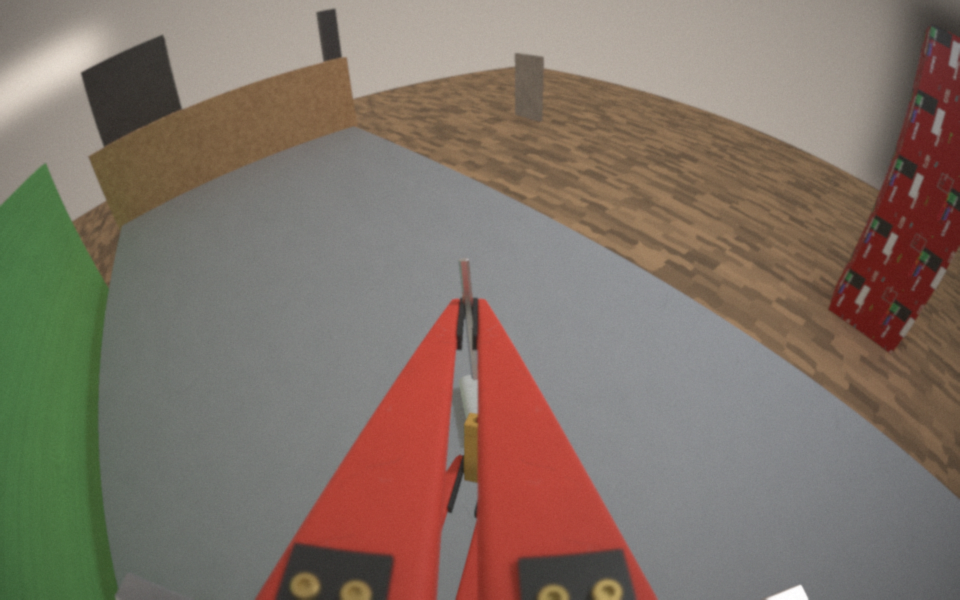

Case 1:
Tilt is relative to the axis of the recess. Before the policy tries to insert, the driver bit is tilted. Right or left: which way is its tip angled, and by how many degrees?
Right, 6 degrees

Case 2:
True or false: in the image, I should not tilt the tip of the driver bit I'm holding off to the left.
False

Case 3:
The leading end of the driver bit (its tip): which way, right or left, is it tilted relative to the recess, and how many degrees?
Right, 6°

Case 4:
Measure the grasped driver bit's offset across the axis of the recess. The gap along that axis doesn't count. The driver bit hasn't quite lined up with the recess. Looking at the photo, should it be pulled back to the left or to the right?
It should be pulled back to the right.

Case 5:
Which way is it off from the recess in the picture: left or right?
Left

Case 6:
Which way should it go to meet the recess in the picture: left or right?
Right

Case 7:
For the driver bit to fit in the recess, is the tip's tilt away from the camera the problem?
No

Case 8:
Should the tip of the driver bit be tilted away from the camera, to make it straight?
Yes

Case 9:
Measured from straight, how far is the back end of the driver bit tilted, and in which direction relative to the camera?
2°, away from the camera

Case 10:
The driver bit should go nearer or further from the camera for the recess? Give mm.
Further, 2 mm.

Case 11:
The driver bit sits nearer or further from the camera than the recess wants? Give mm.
Nearer, 2 mm.
